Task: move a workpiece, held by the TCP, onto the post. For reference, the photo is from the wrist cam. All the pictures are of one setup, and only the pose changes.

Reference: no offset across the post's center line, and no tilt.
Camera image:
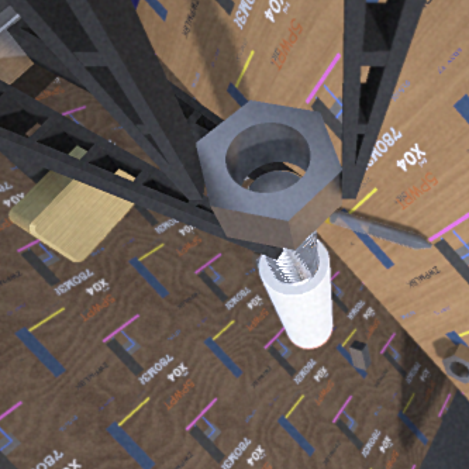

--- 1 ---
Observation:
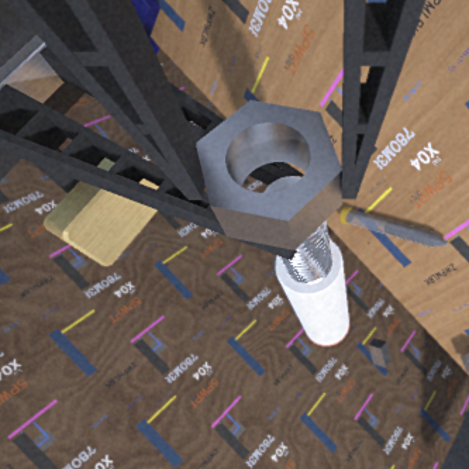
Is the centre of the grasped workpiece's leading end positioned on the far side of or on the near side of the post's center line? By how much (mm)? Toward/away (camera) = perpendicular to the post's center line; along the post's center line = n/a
Near side, 2 mm
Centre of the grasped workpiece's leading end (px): (277, 192)

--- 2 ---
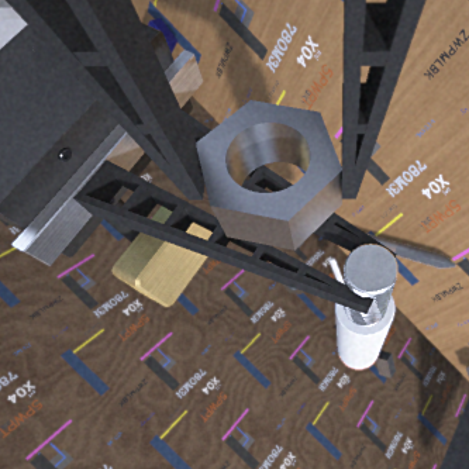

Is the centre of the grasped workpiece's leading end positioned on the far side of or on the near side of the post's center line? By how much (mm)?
Far side, 9 mm

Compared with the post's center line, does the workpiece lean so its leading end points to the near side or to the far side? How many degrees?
0°
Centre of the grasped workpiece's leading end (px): (277, 192)

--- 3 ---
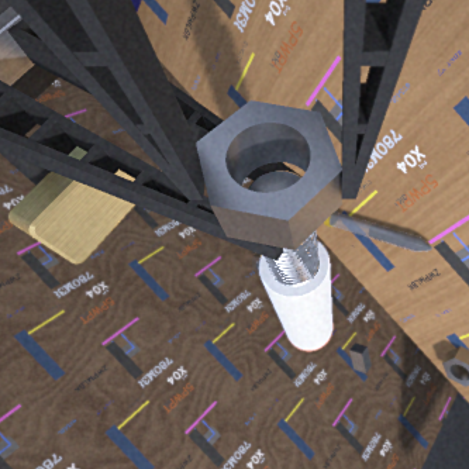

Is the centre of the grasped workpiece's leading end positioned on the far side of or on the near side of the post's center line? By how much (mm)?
0 mm

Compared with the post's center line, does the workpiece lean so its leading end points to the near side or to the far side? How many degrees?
0°
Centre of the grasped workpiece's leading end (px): (276, 193)

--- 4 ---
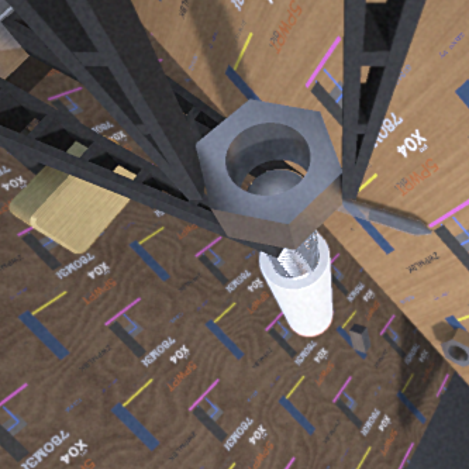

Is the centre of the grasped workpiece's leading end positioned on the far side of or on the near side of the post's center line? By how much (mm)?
0 mm

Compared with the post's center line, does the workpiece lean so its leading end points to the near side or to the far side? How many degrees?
0°
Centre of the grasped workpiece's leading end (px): (277, 191)
